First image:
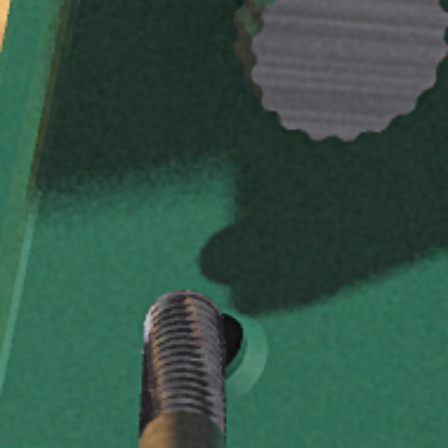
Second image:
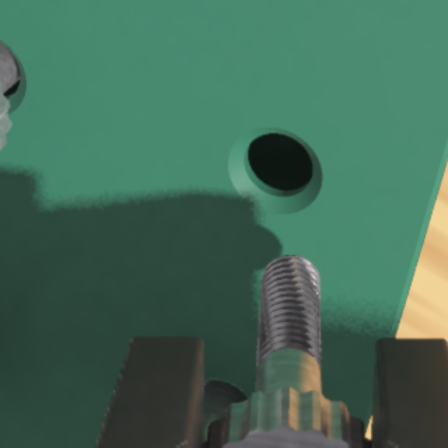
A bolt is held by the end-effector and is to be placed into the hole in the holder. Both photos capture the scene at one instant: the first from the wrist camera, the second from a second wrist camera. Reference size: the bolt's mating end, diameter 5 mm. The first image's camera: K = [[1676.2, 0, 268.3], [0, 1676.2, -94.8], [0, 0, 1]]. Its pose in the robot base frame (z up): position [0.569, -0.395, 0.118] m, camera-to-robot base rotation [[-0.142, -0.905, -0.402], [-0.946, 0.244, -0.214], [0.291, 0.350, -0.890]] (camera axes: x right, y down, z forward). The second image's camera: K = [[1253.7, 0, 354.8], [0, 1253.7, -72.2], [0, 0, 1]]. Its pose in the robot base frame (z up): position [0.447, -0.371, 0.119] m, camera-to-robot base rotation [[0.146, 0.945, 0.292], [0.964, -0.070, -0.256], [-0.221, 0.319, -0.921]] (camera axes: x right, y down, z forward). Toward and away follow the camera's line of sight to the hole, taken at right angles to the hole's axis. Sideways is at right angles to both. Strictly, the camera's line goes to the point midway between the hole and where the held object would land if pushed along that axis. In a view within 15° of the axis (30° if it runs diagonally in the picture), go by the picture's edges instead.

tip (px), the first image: [184, 321]
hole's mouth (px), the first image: [206, 360]
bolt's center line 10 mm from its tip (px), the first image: [182, 424]
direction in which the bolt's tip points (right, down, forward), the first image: [-0.04, -0.35, 0.94]
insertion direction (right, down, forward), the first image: [-0.29, -0.35, 0.89]
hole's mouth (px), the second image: [274, 171]
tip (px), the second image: [290, 278]
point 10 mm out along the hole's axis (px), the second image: [239, 234]
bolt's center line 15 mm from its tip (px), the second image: [288, 403]
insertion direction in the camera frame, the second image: [0.22, -0.32, 0.92]
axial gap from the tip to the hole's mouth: 5.0 mm
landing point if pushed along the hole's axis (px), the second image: [305, 245]
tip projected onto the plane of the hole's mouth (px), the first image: [165, 277]
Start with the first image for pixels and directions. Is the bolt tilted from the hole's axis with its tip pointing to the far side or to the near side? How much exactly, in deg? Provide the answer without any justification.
far side, 6 degrees
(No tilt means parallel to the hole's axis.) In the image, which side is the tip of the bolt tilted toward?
Right
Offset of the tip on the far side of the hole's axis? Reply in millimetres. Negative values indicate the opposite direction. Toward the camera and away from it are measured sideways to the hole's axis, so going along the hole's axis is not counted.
-7.5
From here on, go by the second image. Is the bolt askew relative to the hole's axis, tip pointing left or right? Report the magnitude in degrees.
left, 14 degrees
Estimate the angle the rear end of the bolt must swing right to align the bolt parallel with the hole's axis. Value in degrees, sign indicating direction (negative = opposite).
-14
